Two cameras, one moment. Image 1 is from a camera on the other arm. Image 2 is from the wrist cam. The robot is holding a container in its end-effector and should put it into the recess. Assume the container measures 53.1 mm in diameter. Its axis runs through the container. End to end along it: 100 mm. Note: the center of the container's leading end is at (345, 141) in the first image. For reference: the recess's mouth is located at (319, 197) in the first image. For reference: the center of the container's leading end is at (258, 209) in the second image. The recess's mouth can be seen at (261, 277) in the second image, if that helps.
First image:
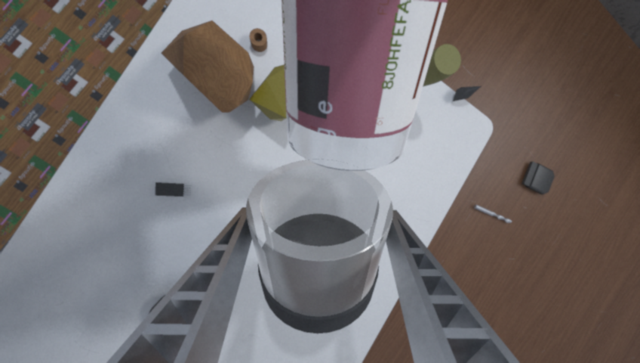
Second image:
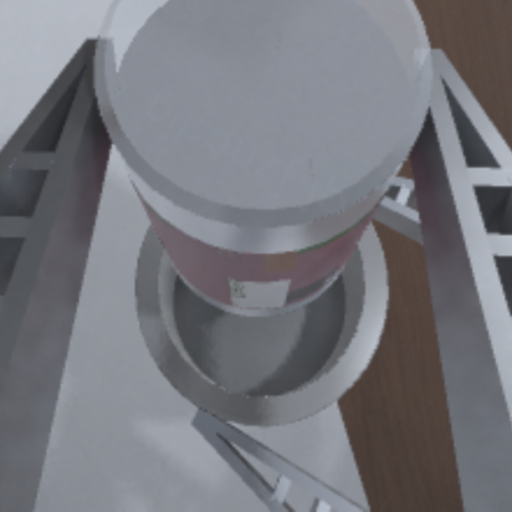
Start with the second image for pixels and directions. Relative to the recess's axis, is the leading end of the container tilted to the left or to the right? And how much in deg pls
0 deg
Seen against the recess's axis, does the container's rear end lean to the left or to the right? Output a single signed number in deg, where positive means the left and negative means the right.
0
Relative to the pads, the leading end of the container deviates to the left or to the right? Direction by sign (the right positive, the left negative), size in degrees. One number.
0
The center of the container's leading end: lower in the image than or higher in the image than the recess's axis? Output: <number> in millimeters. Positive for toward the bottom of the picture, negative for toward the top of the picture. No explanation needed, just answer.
-13.4
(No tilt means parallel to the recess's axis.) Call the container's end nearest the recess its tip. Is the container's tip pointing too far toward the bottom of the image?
Yes
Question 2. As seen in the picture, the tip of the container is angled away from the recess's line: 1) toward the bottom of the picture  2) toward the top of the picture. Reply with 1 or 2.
1
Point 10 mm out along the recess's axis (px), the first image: (320, 182)
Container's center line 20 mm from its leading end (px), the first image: (350, 98)
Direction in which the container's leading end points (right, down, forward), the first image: [-0.05, 0.79, 0.61]
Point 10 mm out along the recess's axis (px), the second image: (262, 272)
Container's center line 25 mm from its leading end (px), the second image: (259, 183)
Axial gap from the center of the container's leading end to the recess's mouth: 29.1 mm
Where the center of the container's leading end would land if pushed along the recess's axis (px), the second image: (257, 230)
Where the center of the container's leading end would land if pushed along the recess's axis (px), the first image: (340, 189)
